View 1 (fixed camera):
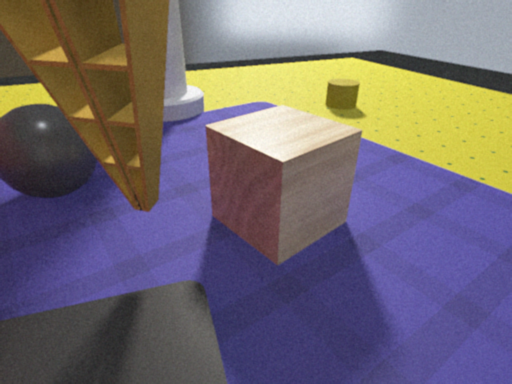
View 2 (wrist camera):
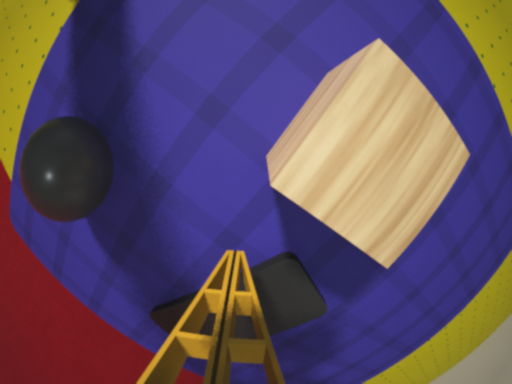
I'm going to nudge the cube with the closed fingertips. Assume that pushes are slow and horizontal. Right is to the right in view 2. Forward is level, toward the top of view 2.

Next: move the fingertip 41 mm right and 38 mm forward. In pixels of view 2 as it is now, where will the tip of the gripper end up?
(329, 180)

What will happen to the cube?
It slides along with almost no turn.
